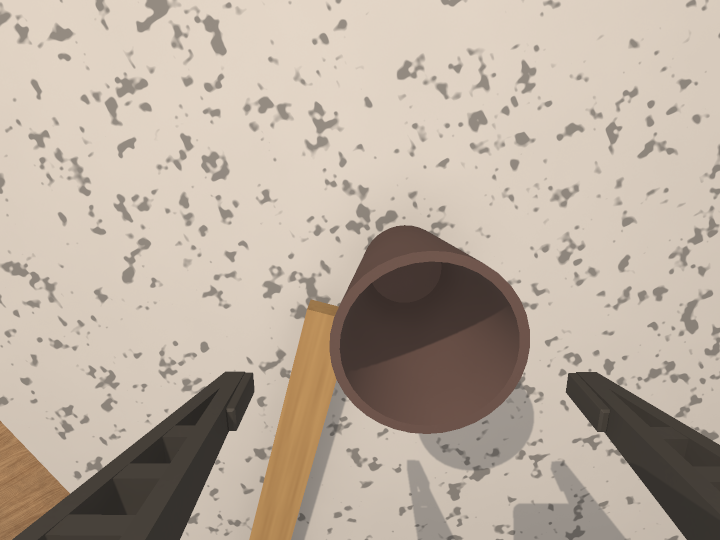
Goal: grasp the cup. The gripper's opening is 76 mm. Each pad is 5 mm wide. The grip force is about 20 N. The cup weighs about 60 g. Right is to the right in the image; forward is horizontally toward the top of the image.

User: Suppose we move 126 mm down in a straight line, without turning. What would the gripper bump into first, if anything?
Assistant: The cup
